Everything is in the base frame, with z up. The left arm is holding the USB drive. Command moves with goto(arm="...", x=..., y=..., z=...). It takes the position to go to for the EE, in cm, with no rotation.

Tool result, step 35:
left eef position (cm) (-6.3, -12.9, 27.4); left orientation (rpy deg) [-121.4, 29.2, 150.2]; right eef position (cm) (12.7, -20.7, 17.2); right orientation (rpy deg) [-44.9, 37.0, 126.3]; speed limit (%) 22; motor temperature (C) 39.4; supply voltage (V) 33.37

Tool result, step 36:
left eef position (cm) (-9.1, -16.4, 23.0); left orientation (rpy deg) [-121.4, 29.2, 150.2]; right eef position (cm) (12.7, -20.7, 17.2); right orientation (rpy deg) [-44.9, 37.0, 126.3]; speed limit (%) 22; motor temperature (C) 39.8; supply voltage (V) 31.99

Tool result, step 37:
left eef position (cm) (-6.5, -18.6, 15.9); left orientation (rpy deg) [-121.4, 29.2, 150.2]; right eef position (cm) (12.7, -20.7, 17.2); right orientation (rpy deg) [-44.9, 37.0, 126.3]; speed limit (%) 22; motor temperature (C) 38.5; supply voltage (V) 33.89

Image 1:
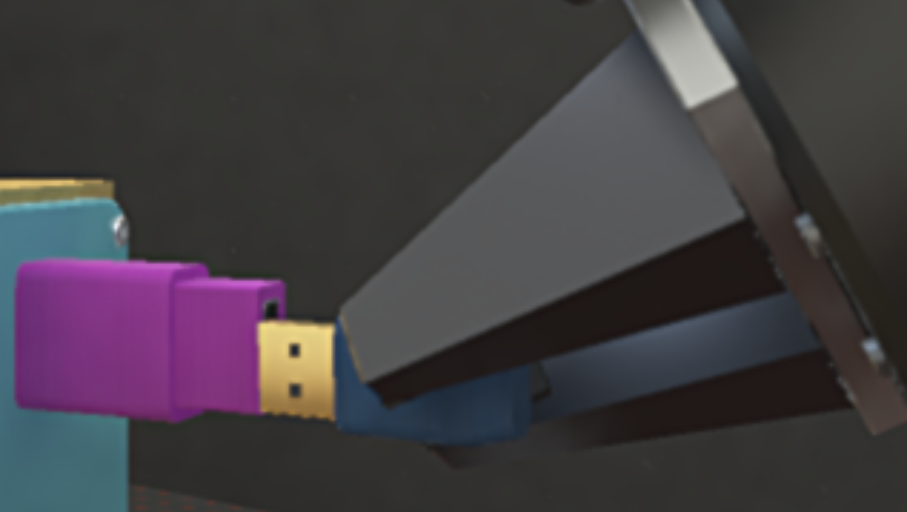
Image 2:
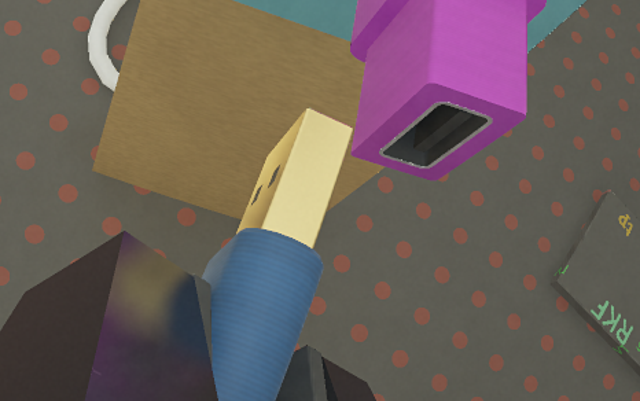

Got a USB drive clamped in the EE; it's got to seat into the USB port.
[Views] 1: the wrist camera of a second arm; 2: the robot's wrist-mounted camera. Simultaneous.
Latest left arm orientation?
[-121.4, 29.2, 150.2]
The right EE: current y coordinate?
-20.7
